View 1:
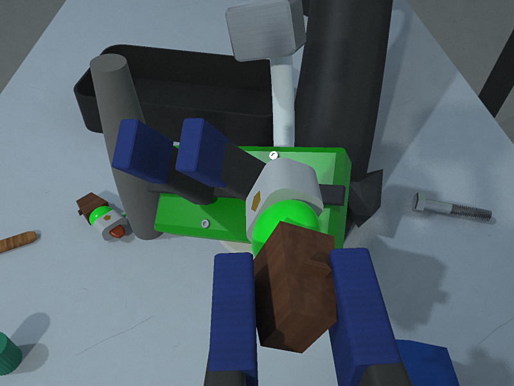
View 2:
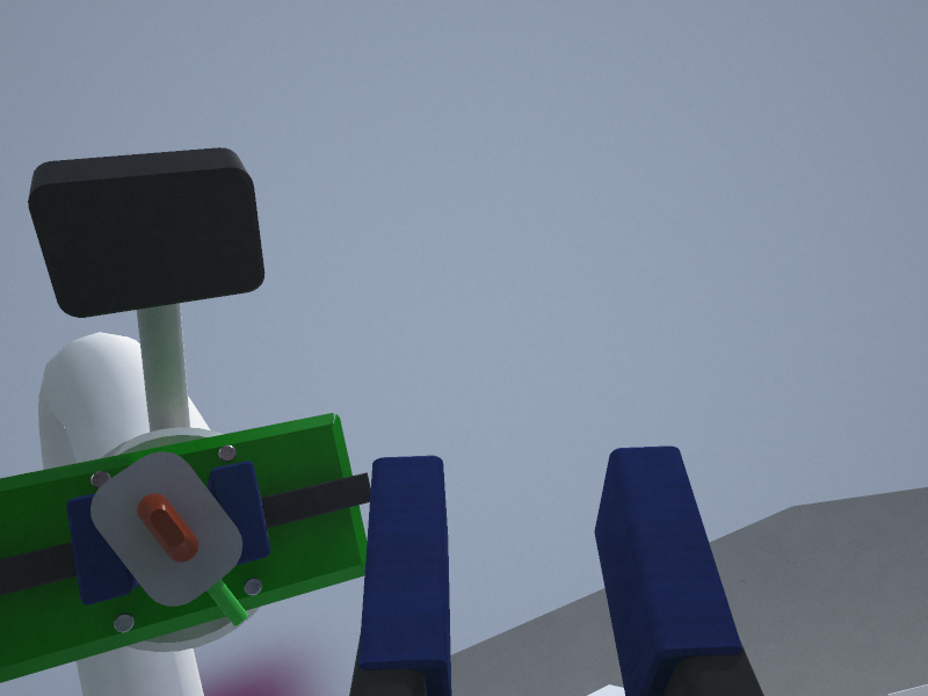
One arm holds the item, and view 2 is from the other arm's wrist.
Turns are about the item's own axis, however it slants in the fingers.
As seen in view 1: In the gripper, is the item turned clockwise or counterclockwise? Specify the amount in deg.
clockwise, 25.0°
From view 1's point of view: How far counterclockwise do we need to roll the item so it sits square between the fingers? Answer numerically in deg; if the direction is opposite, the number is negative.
25.0
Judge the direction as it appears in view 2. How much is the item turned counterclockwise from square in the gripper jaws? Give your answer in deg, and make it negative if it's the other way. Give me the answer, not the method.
25.0
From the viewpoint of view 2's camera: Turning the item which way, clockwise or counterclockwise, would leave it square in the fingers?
clockwise
